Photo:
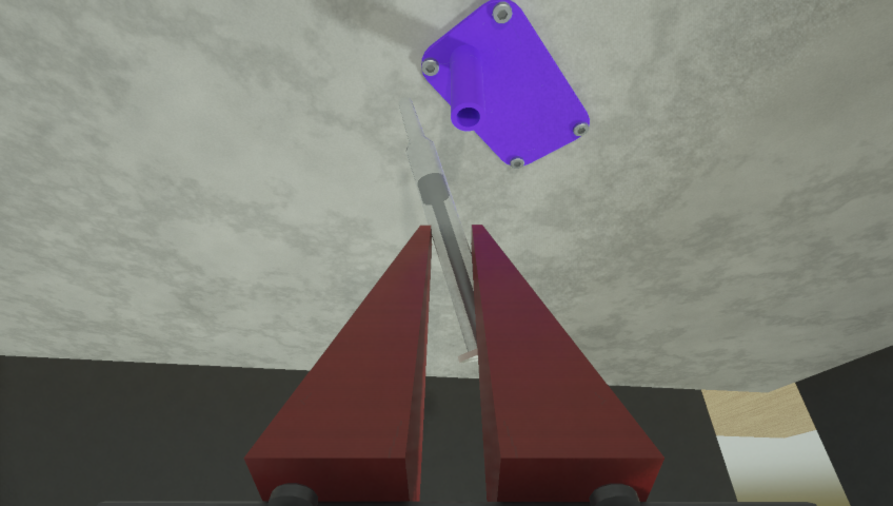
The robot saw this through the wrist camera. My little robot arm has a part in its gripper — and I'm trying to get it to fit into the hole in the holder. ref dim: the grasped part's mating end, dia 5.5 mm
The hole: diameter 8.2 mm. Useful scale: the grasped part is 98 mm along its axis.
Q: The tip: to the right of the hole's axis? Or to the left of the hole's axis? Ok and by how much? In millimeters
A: left, 20.9 mm

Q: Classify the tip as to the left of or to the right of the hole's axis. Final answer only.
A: left

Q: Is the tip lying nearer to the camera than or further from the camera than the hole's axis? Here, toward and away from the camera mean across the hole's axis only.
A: nearer

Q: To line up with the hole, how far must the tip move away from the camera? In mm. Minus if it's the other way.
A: 8.1

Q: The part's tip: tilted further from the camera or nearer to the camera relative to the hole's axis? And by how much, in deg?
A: nearer, 13 degrees

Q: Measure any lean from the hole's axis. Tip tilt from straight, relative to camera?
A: 13° toward the camera.

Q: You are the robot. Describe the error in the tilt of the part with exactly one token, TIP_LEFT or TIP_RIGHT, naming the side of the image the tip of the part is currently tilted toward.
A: TIP_LEFT

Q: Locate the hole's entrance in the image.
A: [468, 117]

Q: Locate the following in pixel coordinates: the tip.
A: [405, 102]

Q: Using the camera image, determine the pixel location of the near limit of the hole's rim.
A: [469, 107]

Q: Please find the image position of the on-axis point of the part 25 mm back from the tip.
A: [426, 167]

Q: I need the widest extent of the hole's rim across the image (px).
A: 24 px

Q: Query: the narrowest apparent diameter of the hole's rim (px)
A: 19 px

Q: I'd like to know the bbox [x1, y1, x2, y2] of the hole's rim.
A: [456, 107, 480, 126]

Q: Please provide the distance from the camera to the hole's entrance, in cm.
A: 15.5 cm

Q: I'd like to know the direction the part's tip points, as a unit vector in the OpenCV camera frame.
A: [-0.29, -0.90, 0.33]

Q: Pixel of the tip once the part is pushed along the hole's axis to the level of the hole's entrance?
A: [405, 95]

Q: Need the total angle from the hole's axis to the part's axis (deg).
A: 22 degrees
